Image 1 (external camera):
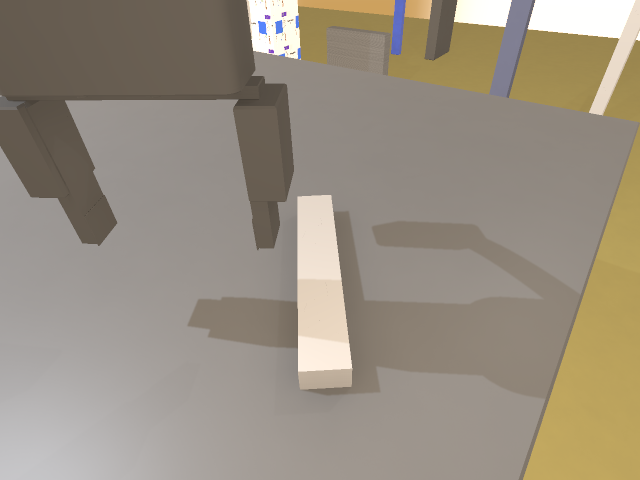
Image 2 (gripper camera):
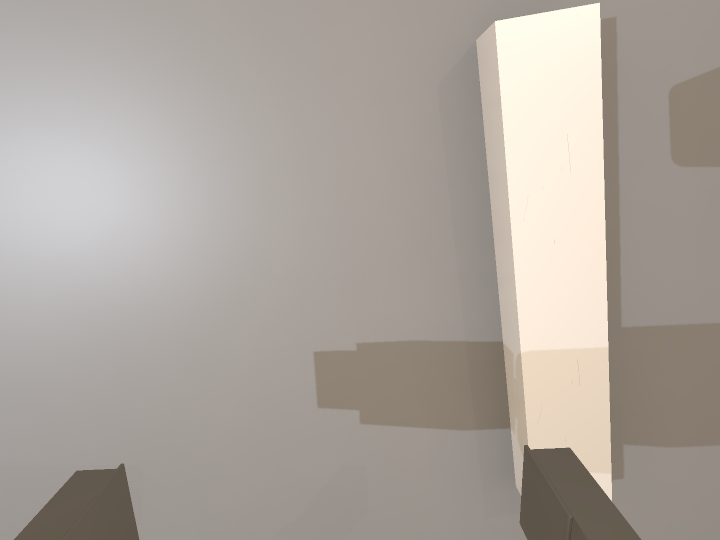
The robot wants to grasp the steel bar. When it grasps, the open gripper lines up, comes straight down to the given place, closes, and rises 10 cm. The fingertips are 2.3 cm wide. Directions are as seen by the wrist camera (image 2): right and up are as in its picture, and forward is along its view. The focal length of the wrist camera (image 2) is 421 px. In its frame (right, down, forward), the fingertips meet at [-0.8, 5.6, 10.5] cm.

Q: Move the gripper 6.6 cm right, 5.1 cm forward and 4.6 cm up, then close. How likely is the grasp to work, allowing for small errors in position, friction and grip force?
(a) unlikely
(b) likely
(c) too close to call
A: b
